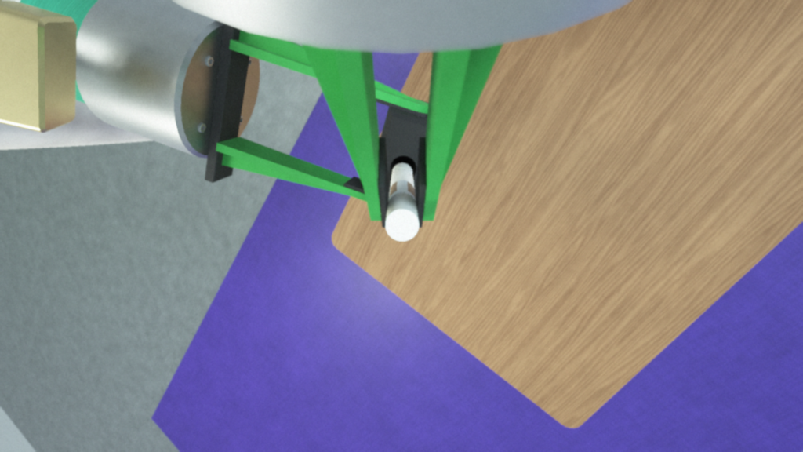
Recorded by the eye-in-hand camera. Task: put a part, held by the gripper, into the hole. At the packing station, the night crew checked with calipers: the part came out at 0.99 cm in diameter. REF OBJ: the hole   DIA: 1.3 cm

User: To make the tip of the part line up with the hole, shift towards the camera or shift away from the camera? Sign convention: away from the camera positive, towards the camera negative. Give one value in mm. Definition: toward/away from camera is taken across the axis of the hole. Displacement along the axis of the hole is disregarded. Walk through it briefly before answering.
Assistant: Tip at (402, 172), hole at (403, 168)
Gap along the axis ≈ 0.6 mm
Pushed straight in, it lands at (402, 172)
Its miss has a component of 3.6 px away from the camera
Scale that way ≈ 1.98 px/mm
Offset = 3.6 / 1.98 = 1.8 mm
So: -1.8

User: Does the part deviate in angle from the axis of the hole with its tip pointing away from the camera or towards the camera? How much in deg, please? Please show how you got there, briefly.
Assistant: Tip at (402, 172)
50 mm back along its center line: (402, 195)
If it were straight, that would be at (402, 209)
The difference has a component of 13.6 px towards the camera
At about 2.45 px/mm, that's 13.6 / 2.45 = 5.6 mm
Its tail end leans asin(5.6 / 50) = 6° that way, so its tip points away from the camera
So: 6° away

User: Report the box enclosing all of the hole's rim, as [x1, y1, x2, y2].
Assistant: [390, 155, 416, 181]

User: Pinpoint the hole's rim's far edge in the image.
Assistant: (403, 181)

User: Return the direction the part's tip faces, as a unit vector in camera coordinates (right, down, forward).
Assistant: [0.00, -0.29, 0.96]

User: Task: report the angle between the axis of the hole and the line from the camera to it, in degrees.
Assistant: 16
